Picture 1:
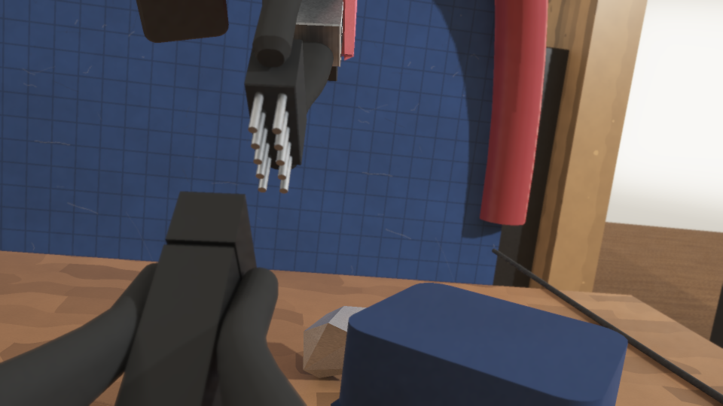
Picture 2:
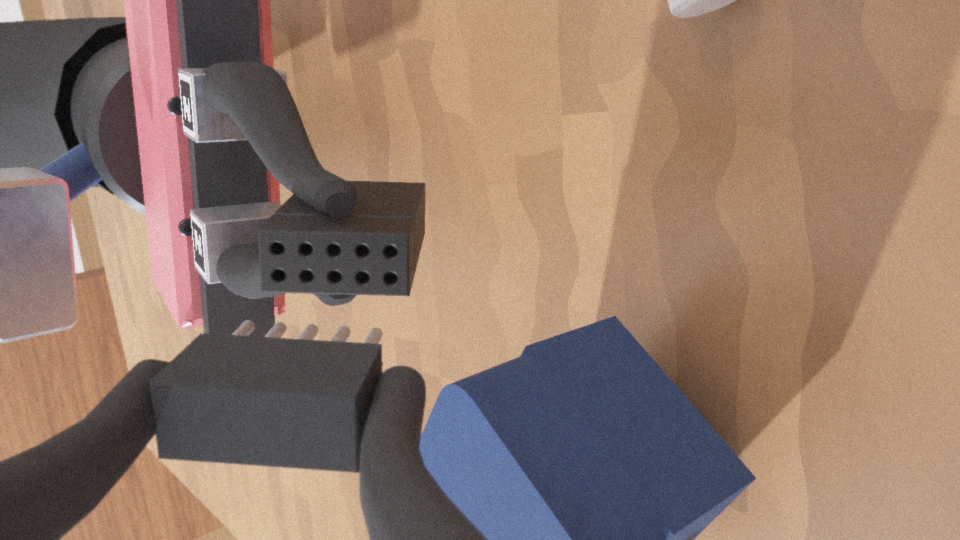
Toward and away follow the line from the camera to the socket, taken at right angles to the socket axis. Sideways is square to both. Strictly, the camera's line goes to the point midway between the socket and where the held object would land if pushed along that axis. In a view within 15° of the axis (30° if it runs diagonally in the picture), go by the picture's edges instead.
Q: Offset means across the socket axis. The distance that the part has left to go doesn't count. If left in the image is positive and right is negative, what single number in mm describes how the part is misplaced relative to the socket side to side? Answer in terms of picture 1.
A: -6.2 mm
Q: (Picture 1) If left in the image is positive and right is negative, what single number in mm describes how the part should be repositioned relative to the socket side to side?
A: +6.2 mm
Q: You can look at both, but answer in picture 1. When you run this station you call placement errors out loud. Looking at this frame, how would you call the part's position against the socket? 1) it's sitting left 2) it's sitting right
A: 2
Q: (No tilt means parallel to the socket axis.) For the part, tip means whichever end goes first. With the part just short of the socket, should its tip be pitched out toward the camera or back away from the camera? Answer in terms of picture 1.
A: Out toward the camera
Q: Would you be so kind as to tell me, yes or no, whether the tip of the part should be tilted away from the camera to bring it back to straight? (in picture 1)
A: No
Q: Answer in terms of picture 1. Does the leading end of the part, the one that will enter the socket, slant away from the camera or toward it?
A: away
